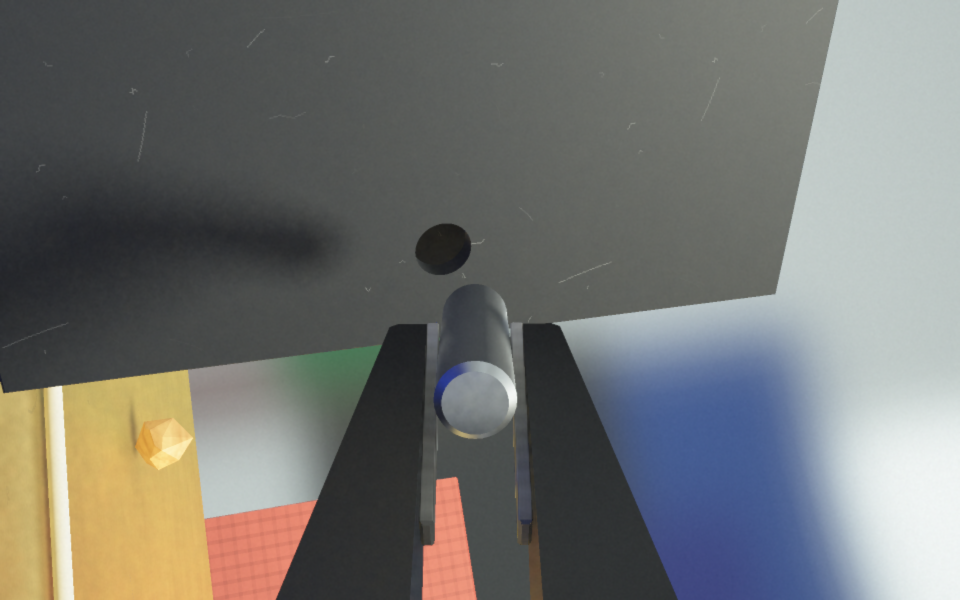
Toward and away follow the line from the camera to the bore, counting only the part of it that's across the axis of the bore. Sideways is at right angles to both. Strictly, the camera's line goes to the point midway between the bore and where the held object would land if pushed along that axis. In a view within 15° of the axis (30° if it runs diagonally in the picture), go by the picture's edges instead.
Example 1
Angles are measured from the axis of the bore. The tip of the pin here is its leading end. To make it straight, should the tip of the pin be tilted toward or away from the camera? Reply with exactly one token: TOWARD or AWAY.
TOWARD
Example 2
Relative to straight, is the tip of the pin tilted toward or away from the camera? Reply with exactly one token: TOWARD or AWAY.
AWAY
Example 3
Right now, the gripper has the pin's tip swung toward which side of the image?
Right
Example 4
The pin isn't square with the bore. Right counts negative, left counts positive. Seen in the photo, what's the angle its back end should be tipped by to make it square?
-7.9°
